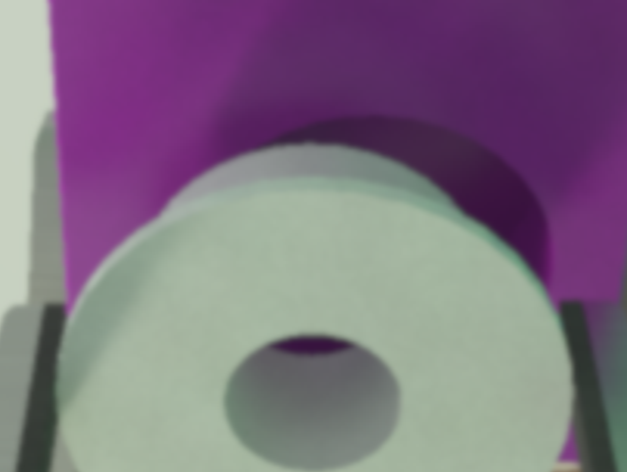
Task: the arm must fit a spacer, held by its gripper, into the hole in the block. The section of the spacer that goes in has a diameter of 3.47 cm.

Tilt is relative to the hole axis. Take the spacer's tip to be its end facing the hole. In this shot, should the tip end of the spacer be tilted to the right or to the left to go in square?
It should be tilted to the right.
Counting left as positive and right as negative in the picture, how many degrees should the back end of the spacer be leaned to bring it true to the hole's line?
2°
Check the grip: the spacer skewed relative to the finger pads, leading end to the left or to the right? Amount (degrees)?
0°
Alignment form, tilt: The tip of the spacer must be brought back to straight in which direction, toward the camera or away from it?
The tip must be brought back 3° toward the camera.
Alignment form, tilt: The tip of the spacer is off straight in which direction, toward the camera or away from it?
The tip is off straight by 3° away from the camera.
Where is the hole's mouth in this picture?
x=372, y=262
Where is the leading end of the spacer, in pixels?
x=311, y=292
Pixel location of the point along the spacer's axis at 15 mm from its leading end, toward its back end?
x=312, y=394
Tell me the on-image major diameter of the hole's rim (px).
358 px
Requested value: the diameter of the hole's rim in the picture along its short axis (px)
278 px
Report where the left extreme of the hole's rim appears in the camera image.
x=194, y=257
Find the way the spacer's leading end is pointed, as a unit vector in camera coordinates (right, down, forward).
[0.03, -0.46, 0.89]
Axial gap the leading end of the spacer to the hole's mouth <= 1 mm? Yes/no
No
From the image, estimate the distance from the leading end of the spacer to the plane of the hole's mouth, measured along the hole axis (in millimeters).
4.7 mm
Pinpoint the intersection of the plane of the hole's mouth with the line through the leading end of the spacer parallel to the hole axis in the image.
x=312, y=261
